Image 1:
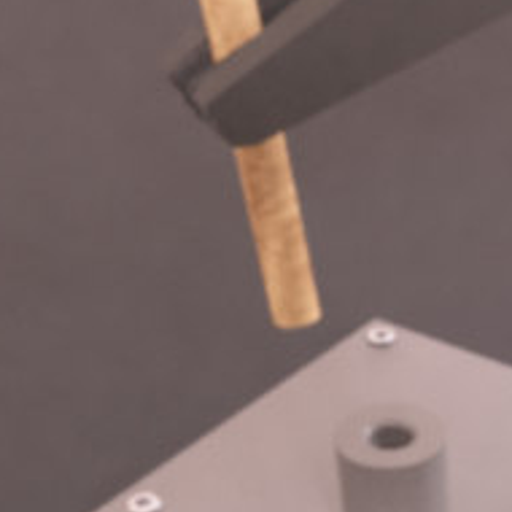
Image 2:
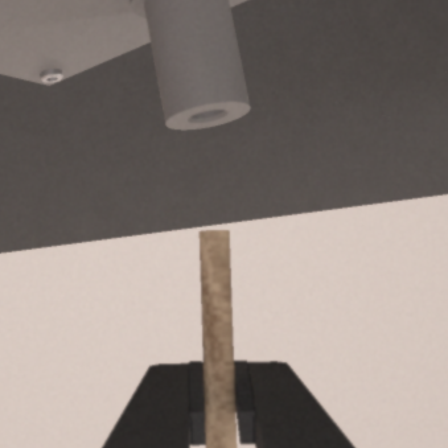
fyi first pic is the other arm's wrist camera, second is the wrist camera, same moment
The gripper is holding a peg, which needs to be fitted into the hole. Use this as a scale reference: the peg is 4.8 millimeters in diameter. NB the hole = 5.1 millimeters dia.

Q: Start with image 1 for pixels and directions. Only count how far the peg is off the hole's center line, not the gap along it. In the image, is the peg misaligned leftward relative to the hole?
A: Yes

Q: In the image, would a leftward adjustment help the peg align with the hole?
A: No

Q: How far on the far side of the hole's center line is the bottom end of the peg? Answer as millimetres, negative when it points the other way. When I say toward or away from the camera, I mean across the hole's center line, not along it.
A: -0.6

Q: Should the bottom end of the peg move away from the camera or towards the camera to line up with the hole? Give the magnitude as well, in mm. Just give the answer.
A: 0.6 mm away

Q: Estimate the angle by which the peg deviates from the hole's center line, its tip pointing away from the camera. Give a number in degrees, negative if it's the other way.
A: -8
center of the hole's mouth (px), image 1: (390, 434)
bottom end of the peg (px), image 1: (297, 317)
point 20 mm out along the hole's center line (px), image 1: (378, 274)
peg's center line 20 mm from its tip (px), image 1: (254, 121)
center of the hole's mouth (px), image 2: (207, 116)
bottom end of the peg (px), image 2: (214, 231)
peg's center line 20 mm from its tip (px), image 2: (218, 361)
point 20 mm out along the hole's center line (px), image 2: (233, 247)
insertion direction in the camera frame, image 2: [-0.17, -0.97, 0.15]
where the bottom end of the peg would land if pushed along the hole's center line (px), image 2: (195, 133)
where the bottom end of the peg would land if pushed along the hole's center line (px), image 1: (313, 443)

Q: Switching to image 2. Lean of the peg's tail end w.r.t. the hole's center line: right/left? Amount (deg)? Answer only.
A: 9° left
